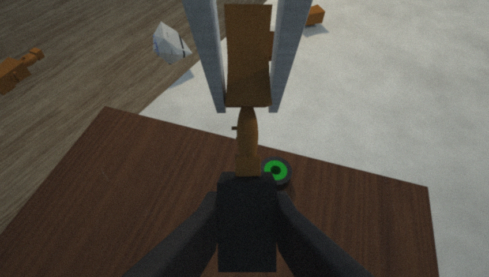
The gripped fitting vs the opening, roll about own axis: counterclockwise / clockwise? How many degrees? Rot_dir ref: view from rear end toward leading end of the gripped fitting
Counterclockwise, 3.7°
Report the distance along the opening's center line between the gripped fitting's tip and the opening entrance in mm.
2.7 mm
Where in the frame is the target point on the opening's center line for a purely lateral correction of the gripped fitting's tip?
(246, 170)
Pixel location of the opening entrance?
(246, 176)
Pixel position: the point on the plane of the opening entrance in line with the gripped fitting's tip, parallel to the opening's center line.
(247, 179)
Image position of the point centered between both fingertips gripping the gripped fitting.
(247, 104)
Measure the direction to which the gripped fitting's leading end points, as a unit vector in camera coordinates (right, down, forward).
[0.01, 1.00, 0.08]
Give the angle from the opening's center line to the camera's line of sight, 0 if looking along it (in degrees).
78.8°
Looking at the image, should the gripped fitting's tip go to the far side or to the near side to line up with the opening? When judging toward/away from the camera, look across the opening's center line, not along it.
Far side
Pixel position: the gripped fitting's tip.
(247, 173)
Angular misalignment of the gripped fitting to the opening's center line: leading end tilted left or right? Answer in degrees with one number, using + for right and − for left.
0.0
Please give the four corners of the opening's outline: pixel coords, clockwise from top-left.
(234, 174), (258, 174), (259, 178), (233, 178)
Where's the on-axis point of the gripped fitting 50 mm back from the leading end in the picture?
(246, 59)
